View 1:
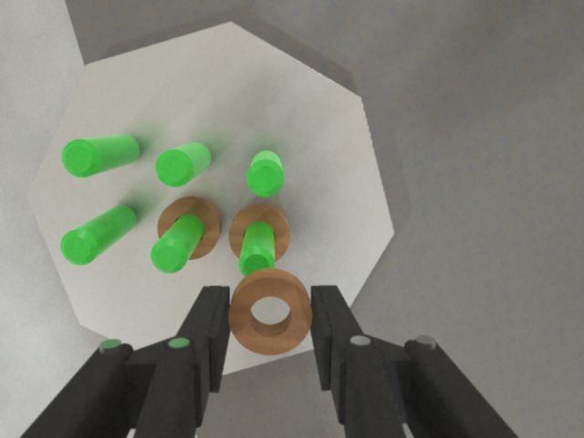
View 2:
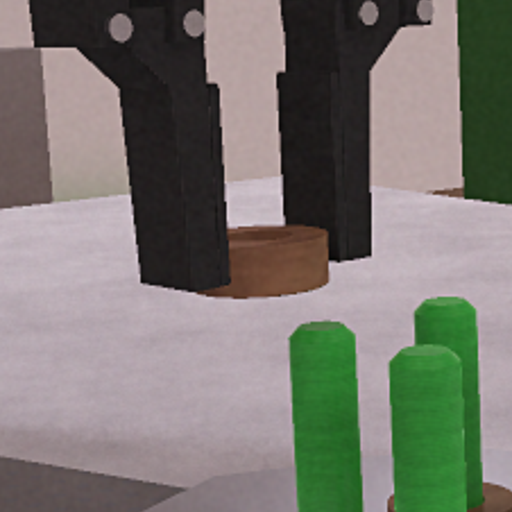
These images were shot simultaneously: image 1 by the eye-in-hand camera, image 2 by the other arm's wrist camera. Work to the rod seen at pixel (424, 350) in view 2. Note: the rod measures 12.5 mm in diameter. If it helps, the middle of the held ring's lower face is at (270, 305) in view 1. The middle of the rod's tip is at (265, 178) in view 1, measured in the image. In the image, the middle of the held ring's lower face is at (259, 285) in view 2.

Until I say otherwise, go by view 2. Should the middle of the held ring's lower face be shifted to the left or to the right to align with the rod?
Right
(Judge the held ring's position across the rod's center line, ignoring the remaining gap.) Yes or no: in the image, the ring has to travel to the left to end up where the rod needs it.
No
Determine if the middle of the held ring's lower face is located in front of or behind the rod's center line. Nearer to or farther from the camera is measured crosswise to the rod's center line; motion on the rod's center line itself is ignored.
Behind
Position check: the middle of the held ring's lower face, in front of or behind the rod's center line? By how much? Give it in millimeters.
29.8 mm behind
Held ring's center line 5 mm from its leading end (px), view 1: (270, 311)
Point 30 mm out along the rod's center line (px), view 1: (264, 192)
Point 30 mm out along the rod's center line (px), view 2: (417, 176)
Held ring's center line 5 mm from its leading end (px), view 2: (258, 258)
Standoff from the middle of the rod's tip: 7.3 mm
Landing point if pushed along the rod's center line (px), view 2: (262, 322)
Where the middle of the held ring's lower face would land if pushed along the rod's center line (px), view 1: (270, 297)
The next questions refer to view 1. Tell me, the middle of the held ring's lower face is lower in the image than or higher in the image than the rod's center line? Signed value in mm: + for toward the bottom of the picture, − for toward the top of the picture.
41.5
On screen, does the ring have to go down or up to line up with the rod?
Up
